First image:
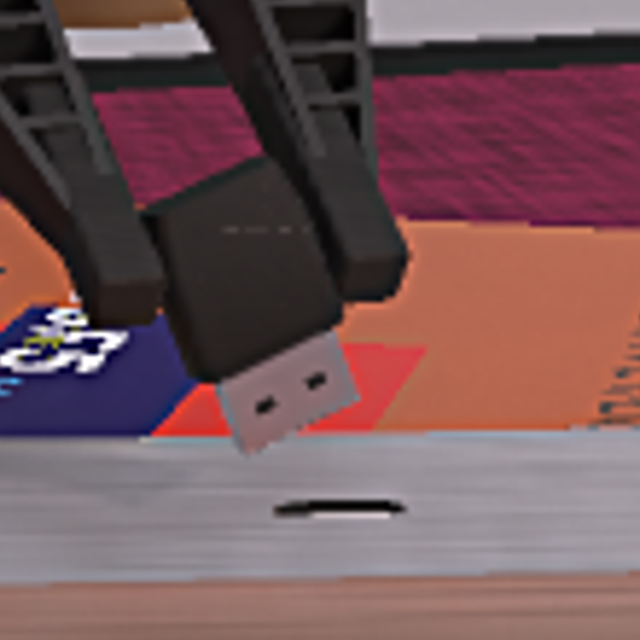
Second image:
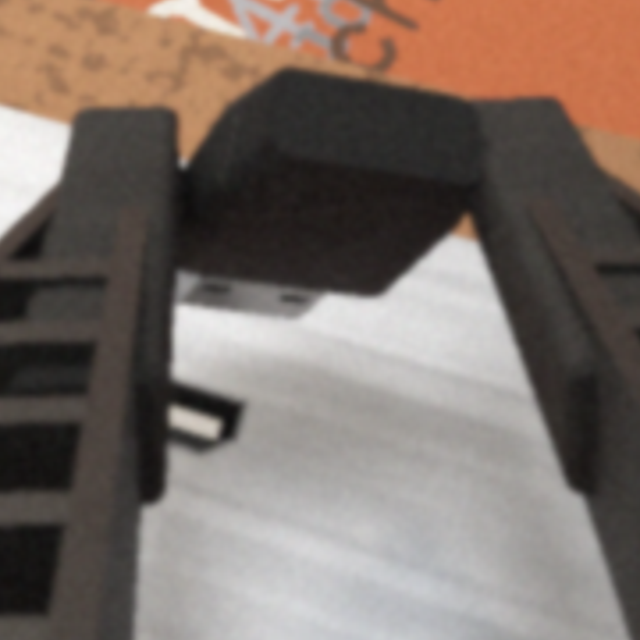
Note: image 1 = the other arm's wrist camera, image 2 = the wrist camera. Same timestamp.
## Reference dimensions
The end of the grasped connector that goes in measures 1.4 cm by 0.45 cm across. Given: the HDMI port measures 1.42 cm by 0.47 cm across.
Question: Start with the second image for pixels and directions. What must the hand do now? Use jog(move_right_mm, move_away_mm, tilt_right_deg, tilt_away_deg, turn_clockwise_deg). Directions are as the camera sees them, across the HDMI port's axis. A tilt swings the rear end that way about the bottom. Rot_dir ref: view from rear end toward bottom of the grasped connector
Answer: jog(-7.2, -3.7, -19, 8, 19)
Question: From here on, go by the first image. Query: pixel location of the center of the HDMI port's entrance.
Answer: [340, 508]
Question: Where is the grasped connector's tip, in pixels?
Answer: [296, 425]
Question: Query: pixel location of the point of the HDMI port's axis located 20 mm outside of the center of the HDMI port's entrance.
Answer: [342, 333]
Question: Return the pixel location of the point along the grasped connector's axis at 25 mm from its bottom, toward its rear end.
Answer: [215, 211]
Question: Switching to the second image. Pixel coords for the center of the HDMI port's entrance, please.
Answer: [152, 404]
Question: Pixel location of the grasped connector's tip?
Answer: [237, 285]
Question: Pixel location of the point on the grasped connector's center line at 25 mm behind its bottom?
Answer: [361, 144]
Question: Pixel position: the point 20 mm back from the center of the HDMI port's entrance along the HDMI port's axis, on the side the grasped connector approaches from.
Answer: [140, 280]
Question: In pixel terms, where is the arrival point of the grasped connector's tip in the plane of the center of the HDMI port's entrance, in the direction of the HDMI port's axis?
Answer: [237, 354]
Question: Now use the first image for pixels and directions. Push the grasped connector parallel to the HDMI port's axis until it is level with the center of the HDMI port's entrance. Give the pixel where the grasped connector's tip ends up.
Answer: [296, 526]
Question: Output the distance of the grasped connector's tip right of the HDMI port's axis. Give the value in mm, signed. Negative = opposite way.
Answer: -4.9
